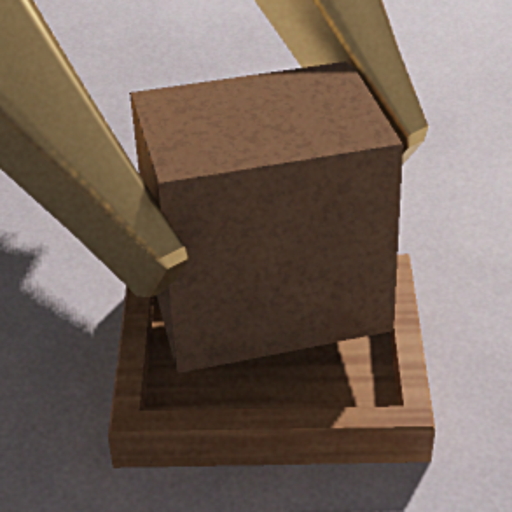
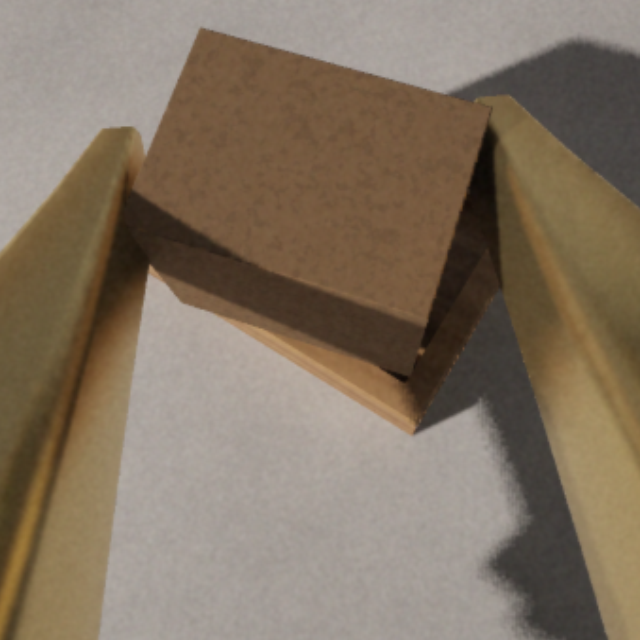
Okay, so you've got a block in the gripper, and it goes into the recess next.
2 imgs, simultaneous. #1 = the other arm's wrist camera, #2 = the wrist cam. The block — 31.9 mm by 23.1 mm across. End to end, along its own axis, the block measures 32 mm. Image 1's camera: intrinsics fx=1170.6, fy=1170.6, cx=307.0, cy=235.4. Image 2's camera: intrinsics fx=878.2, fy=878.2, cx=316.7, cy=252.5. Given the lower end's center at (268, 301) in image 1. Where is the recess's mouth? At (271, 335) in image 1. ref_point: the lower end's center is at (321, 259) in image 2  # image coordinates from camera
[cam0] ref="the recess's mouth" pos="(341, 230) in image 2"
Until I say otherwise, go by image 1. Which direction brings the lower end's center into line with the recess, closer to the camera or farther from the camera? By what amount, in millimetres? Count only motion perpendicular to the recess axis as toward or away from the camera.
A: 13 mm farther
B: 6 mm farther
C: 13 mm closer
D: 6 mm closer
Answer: D
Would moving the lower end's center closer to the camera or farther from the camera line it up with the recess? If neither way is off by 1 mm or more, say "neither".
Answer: closer
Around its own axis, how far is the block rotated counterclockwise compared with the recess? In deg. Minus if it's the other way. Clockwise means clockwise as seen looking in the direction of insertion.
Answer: 14
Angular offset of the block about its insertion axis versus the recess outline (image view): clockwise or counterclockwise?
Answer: counterclockwise
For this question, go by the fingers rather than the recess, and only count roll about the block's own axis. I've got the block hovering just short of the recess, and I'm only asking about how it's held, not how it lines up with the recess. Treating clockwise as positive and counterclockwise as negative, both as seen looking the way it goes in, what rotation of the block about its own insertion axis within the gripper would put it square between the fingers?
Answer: -23°
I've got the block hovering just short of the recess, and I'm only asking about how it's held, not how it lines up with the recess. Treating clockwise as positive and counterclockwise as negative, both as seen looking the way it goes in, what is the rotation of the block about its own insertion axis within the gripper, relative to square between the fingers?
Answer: 23°
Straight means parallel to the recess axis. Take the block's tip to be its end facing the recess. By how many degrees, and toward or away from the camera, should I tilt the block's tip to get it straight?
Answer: 4 degrees, away from the camera.
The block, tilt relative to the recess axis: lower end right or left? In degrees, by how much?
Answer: 1 degree right
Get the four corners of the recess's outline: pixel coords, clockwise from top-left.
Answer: (152, 272), (387, 269), (404, 406), (139, 410)
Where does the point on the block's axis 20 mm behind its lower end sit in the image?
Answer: (264, 192)
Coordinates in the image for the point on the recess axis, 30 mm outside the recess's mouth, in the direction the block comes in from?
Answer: (269, 175)
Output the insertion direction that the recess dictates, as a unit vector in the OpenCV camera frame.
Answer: [-0.01, 0.75, 0.66]
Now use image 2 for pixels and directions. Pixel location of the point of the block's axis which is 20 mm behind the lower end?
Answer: (313, 207)
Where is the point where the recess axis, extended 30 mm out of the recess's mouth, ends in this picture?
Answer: (340, 120)
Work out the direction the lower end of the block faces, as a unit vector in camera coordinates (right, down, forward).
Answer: [0.05, 0.30, 0.95]
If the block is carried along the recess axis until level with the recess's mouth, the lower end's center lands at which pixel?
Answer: (322, 263)
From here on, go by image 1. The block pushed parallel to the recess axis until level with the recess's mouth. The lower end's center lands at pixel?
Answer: (268, 309)
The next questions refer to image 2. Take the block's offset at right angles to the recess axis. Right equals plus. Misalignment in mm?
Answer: -3 mm
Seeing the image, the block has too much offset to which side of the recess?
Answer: The left
